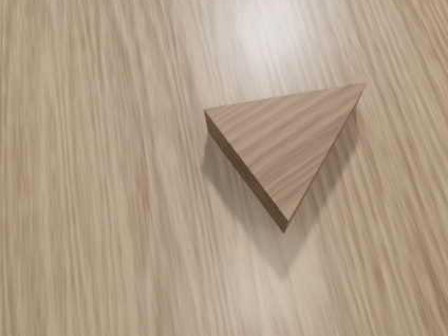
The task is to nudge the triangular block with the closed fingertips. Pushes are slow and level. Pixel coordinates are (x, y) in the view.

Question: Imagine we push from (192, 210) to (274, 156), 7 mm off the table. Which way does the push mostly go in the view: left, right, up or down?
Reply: right

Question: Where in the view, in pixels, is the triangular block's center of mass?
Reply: (285, 144)

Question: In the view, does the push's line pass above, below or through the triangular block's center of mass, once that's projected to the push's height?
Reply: Through it

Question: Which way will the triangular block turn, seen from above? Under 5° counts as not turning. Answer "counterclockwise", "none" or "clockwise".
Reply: none
